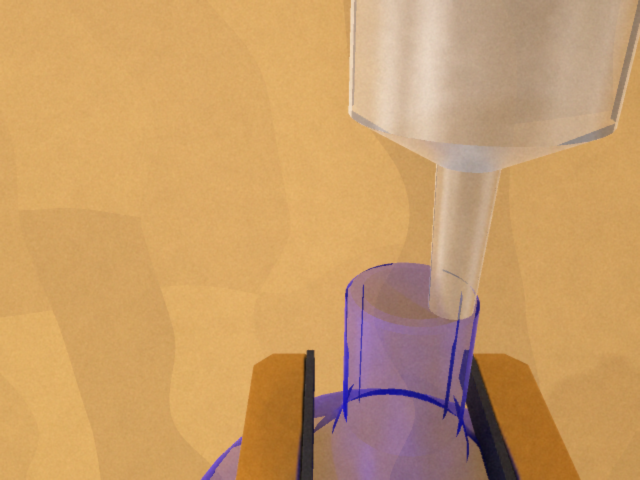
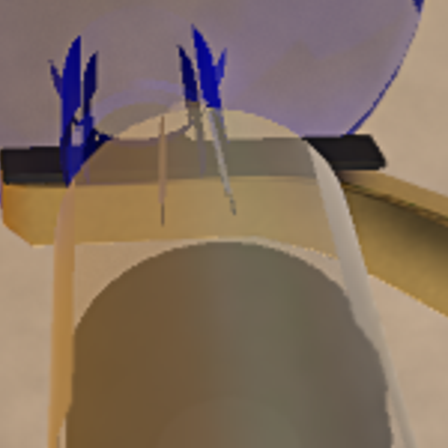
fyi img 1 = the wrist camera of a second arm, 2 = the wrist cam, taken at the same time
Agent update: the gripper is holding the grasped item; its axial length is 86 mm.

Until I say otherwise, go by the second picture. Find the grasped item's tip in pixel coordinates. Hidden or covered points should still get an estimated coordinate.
(187, 125)

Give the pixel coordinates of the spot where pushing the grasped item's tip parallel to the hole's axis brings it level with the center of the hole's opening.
(187, 124)

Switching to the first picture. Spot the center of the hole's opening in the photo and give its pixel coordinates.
(411, 291)

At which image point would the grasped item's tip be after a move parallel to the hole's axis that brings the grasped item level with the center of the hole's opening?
(450, 308)

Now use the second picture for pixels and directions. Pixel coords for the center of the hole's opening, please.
(144, 159)

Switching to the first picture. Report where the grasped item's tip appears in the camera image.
(450, 307)

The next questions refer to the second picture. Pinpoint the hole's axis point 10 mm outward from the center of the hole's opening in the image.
(149, 246)

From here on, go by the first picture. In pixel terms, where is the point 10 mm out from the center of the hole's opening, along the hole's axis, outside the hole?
(423, 160)

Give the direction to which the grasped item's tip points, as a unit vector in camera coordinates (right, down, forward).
[0.00, 0.90, 0.43]

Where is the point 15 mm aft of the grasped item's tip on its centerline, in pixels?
(478, 84)

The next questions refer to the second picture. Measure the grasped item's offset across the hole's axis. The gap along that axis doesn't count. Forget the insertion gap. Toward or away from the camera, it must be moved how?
Away from the camera

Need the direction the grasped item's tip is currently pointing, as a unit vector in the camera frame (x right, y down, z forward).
[0.03, -0.55, 0.83]

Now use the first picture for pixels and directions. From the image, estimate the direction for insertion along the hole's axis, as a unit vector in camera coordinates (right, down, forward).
[0.00, 0.90, 0.43]
